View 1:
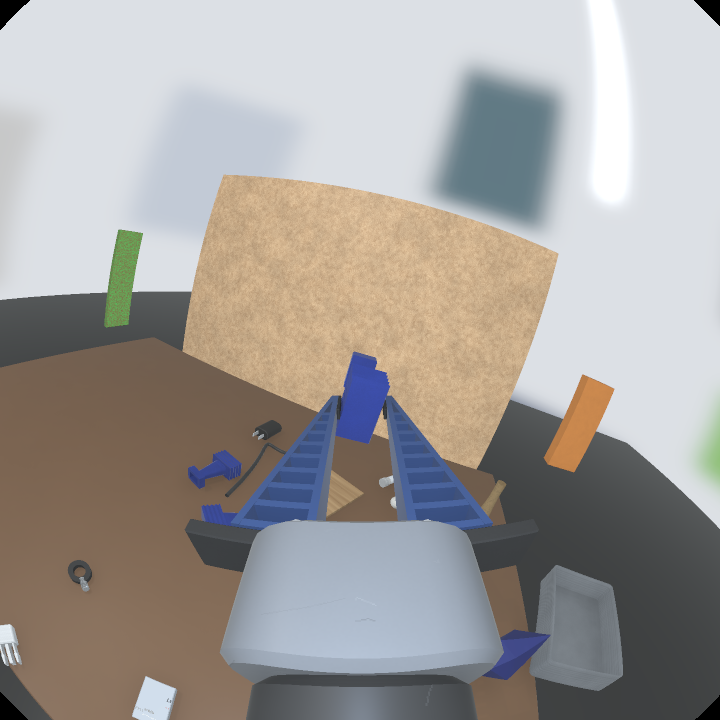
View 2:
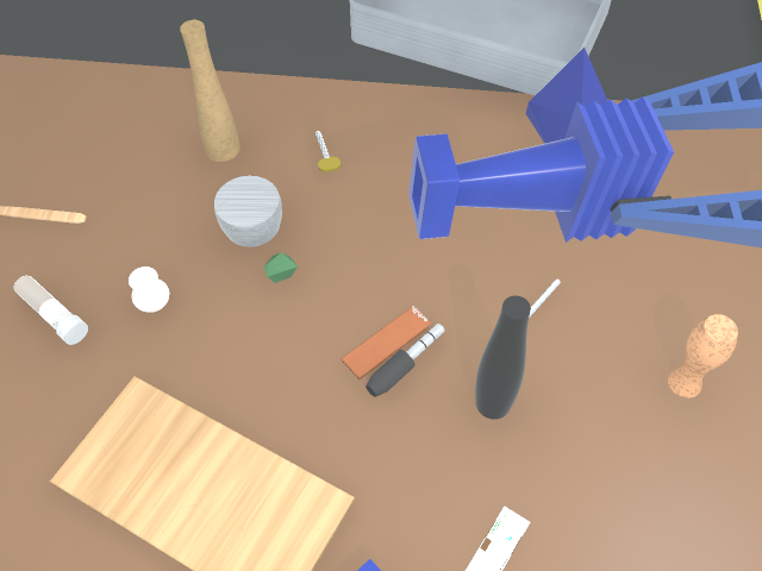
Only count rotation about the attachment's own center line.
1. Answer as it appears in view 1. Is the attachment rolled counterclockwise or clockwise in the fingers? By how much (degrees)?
17° clockwise
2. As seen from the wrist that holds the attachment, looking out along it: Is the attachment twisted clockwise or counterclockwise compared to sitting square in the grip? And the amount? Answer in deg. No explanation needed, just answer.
17° clockwise
